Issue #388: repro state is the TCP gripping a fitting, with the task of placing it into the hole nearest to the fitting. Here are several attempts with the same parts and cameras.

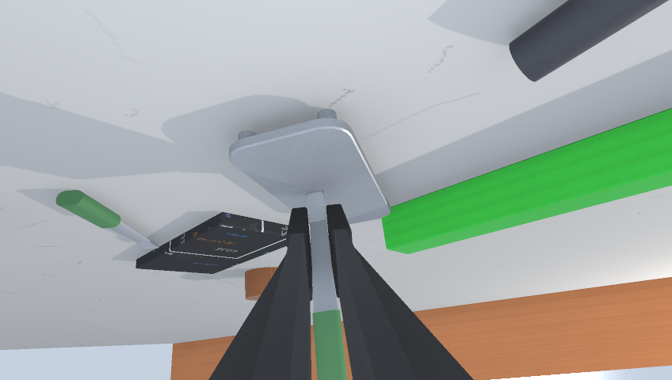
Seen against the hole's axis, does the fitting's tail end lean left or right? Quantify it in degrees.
0 degrees
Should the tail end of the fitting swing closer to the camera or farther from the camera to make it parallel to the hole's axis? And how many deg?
0 degrees
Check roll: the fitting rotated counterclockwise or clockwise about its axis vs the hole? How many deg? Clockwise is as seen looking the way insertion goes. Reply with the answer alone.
0 degrees
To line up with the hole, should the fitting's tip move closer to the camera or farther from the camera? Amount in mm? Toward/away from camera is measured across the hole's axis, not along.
0.0 mm
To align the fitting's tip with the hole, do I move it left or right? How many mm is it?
0.0 mm
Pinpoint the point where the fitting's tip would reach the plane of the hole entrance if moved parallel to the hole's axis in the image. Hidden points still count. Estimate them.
[315, 193]
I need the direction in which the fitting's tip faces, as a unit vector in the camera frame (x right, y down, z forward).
[-0.10, -0.91, 0.39]

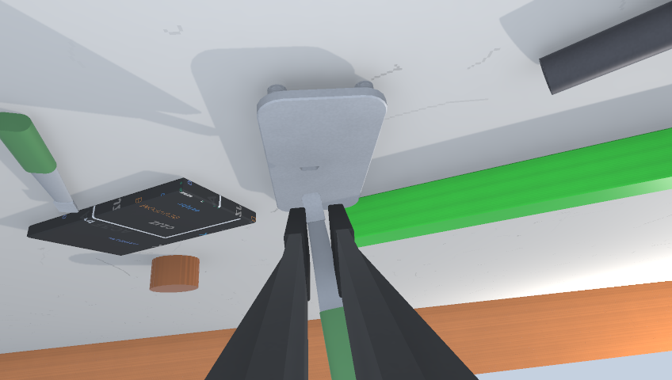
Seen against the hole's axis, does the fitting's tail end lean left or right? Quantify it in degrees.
right, 6 degrees
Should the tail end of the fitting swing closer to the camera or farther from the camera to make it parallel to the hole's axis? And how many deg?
farther, 2 degrees
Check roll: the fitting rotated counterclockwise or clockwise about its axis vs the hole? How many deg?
counterclockwise, 3 degrees
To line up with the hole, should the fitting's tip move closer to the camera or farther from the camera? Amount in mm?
closer, 5.6 mm
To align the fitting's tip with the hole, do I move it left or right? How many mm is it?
right, 0.4 mm
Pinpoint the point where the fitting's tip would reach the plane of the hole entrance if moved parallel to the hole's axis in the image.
[308, 176]
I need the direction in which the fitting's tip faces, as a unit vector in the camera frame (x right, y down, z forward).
[-0.20, -0.89, 0.42]

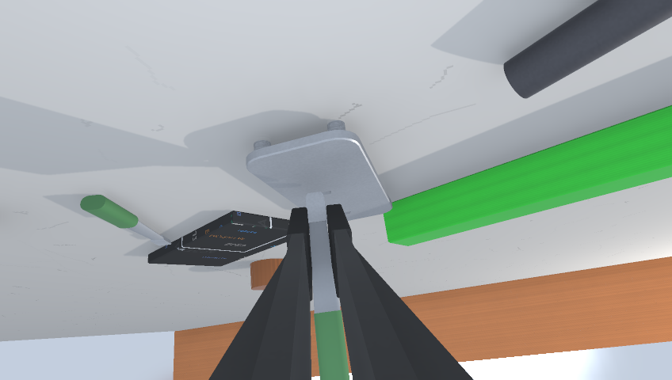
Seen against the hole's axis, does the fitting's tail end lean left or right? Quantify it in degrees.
0 degrees
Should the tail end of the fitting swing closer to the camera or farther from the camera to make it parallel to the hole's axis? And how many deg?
0 degrees
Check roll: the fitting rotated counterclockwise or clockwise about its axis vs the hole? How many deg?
clockwise, 14 degrees
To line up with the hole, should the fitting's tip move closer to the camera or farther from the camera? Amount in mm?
farther, 8.7 mm
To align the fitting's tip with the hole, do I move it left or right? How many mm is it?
right, 3.0 mm
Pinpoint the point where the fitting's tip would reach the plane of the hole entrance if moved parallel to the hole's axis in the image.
[313, 185]
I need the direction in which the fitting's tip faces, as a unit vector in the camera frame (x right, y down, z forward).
[-0.12, -0.93, 0.35]
